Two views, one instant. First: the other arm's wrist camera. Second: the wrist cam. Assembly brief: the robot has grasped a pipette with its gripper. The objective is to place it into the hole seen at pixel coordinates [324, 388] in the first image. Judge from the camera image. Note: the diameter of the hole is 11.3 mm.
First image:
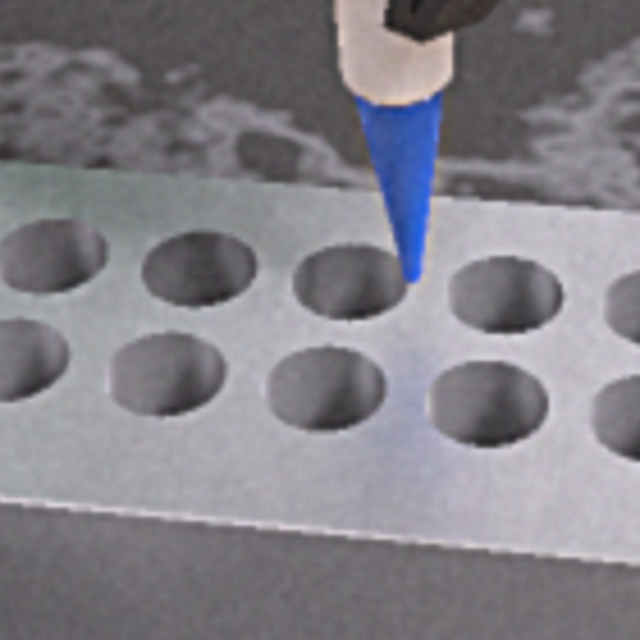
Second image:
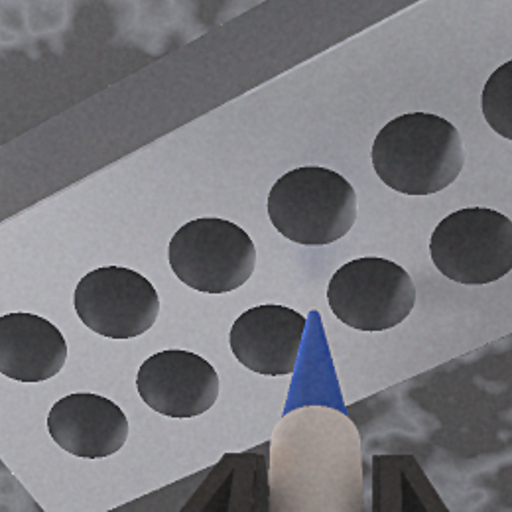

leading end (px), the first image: (412, 277)
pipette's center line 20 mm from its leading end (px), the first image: (400, 102)
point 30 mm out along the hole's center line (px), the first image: (309, 122)
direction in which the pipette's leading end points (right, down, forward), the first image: [0.05, 0.70, 0.72]
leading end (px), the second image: (313, 315)
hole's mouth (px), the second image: (312, 206)
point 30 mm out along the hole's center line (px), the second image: (303, 359)
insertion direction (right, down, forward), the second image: [0.06, -0.38, 0.92]
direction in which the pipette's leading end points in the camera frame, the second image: [0.02, -0.36, 0.93]
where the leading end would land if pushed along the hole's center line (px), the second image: (314, 296)
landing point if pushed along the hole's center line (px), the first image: (413, 309)
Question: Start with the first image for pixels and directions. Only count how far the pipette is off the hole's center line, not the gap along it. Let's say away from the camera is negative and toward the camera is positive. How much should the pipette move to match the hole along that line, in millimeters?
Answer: +10.3 mm
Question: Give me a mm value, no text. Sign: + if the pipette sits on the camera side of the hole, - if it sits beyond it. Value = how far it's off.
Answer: -10.3
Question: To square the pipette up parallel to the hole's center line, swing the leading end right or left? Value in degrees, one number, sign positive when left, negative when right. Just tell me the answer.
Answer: 2
